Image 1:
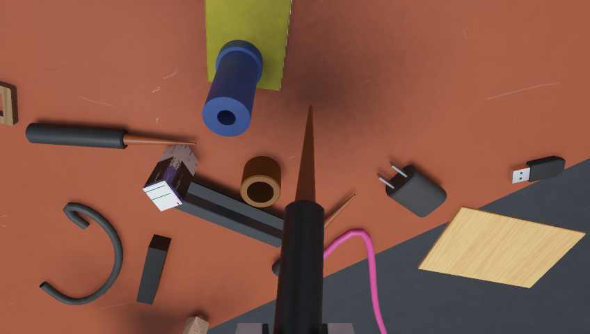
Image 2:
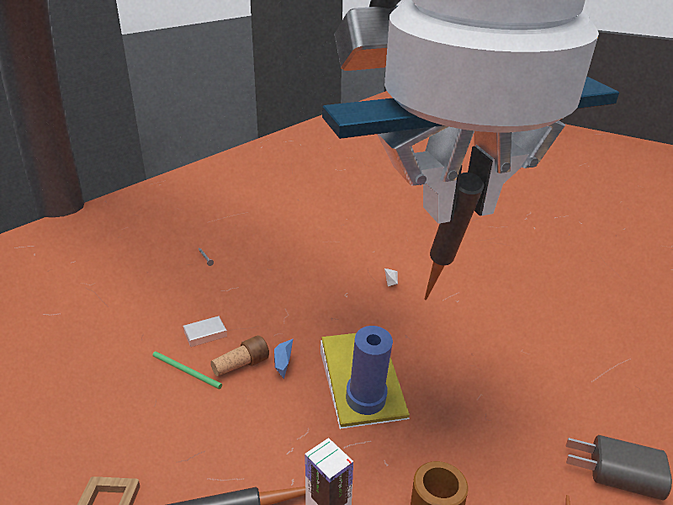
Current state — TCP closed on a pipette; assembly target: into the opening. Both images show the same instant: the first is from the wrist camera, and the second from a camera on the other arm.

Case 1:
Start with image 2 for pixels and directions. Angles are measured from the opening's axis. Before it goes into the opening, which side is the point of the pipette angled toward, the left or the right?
It's angled toward the left.
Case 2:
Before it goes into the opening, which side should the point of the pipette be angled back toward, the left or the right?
It should be angled back toward the right.
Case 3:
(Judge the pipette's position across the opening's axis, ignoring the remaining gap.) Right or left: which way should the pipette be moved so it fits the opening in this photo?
left
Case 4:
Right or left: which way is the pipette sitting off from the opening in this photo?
right
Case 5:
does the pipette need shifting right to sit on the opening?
no
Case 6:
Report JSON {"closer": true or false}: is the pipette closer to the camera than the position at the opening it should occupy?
{"closer": false}
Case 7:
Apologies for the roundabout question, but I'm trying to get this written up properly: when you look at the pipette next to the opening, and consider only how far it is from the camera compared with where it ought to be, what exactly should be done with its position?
Move it closer to the camera
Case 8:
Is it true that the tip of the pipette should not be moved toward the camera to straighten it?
No
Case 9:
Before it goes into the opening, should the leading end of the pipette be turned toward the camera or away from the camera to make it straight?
toward
